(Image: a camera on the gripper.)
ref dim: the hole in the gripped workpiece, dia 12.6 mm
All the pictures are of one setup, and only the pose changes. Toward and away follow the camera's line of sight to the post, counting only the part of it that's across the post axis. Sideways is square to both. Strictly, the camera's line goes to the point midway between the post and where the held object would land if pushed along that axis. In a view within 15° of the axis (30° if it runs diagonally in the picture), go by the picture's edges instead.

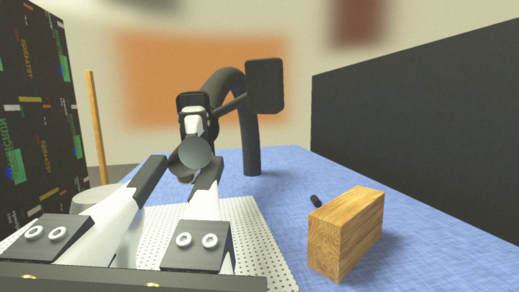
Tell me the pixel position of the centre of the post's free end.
[185, 175]

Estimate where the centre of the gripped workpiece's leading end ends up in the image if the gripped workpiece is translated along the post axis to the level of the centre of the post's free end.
[182, 161]

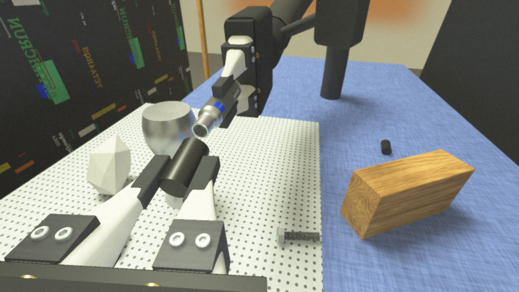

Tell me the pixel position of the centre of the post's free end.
[200, 131]

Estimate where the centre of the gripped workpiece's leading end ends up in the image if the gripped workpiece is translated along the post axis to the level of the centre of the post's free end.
[207, 131]

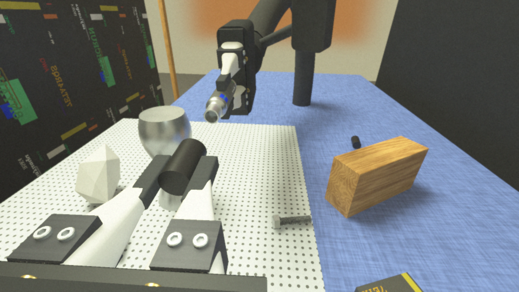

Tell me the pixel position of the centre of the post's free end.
[211, 117]

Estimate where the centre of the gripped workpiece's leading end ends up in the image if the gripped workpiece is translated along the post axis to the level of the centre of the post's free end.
[211, 117]

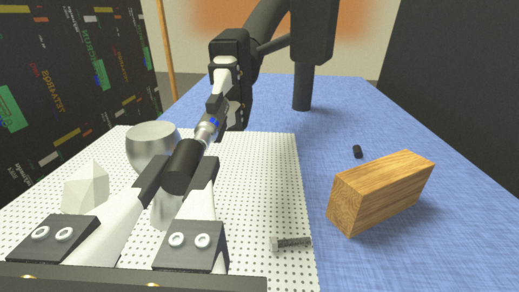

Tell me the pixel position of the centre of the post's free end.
[199, 146]

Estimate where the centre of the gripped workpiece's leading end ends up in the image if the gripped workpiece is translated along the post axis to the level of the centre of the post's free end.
[198, 135]

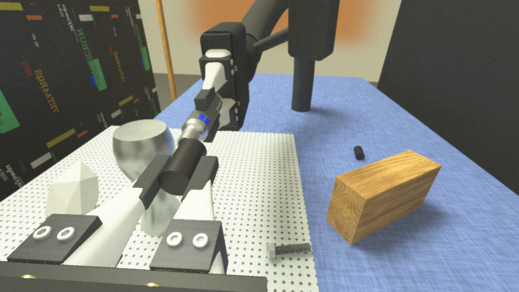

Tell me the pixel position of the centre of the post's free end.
[186, 145]

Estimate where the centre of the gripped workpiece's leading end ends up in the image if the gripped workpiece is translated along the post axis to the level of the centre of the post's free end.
[194, 146]

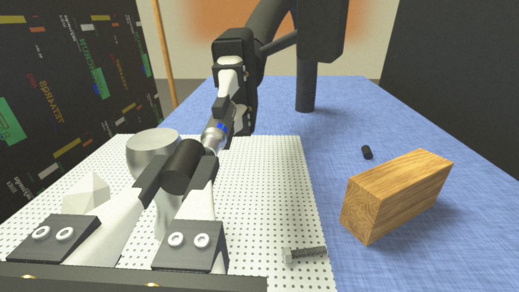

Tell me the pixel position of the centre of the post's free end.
[207, 155]

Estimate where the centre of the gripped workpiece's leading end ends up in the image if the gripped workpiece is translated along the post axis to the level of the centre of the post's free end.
[191, 149]

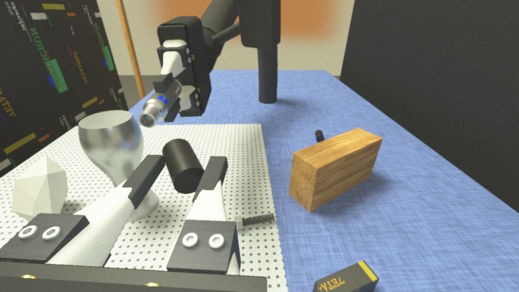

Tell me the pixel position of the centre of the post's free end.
[147, 120]

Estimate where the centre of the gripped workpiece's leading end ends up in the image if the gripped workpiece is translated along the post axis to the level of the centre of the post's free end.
[188, 123]

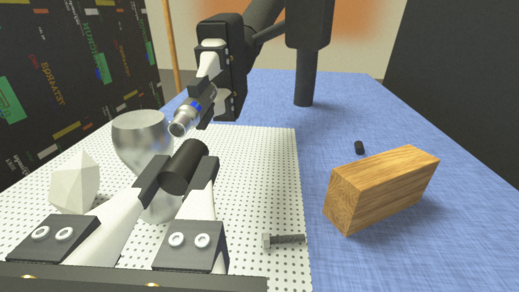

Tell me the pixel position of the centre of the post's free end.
[176, 130]

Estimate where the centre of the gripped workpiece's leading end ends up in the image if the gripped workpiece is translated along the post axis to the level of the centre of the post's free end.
[201, 140]
